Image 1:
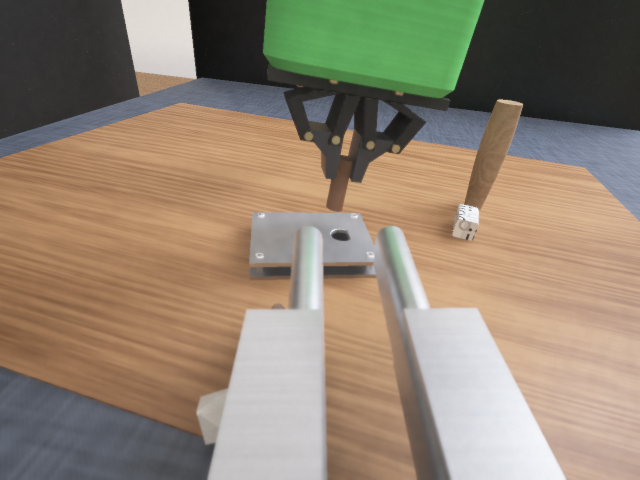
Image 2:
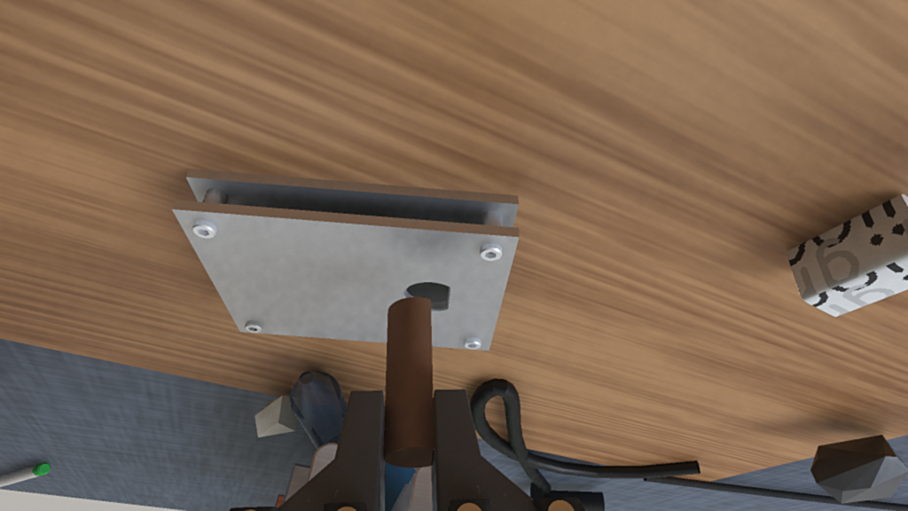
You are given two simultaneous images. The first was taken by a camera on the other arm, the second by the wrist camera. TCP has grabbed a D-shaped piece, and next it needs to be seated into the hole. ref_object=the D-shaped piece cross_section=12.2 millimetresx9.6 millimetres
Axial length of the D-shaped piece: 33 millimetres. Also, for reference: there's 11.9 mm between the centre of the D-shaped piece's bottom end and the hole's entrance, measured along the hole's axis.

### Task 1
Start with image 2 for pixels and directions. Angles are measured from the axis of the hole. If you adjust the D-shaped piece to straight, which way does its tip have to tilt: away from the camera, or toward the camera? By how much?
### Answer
Toward the camera, 2.4 degrees

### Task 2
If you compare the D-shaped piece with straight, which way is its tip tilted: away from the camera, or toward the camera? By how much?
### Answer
Away from the camera, 2.4 degrees

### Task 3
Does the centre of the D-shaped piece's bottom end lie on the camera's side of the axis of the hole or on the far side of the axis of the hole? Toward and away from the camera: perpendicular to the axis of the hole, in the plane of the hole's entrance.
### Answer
camera's side

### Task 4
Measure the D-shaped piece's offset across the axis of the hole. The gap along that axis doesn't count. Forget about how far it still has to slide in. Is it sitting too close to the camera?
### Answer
Yes

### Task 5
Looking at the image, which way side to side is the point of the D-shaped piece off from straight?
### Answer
Left
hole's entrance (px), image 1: [341, 234]
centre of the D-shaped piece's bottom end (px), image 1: [335, 207]
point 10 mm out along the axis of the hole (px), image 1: [343, 221]
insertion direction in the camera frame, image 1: [-0.08, 0.82, 0.56]
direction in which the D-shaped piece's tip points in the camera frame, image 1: [-0.17, 0.84, 0.51]
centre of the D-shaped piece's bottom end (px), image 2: [414, 310]
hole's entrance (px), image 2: [431, 297]
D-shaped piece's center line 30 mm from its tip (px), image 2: [415, 443]
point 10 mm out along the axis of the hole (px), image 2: [428, 332]
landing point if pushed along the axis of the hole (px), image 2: [419, 266]
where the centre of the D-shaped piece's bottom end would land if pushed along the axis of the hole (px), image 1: [333, 223]

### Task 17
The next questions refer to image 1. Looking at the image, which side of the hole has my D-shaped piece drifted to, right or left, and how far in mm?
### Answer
Left, 6.3 mm

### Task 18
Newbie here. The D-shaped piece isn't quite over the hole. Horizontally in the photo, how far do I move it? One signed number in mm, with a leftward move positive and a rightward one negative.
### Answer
-6.3 mm
